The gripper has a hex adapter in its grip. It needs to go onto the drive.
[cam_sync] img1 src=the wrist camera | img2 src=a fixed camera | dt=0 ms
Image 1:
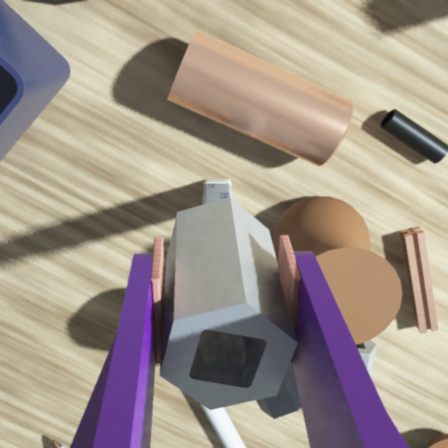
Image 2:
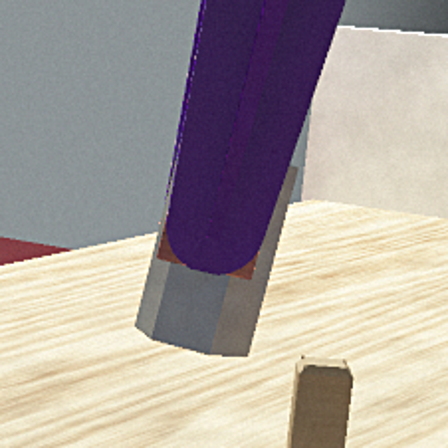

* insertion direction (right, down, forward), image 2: [-0.05, 0.96, 0.26]
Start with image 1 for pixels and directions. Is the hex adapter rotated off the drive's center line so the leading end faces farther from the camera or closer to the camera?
closer
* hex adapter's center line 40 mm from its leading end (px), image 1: (225, 338)
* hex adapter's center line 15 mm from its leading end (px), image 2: (205, 282)
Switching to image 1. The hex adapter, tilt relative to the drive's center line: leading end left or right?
left
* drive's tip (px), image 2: (325, 362)
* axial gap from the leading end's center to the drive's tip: 2.1 mm
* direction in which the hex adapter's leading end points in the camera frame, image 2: [-0.20, 0.95, 0.23]
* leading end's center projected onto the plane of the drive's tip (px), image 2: (189, 350)
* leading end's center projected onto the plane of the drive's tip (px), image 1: (216, 240)
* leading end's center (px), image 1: (216, 243)
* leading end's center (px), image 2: (190, 342)
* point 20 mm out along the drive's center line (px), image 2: (335, 280)
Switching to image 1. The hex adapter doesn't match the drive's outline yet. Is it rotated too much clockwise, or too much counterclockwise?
It's rotated too much clockwise.
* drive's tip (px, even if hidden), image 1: (215, 343)
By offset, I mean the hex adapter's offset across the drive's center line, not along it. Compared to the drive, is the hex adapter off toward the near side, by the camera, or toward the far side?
Toward the near side, 32.2 mm.
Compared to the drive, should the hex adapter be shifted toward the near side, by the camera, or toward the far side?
Toward the far side, 32.2 mm.
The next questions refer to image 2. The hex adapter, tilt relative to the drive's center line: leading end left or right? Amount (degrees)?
left, 8.4°
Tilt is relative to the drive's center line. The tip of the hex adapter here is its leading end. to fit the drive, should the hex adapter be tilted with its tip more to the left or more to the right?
right
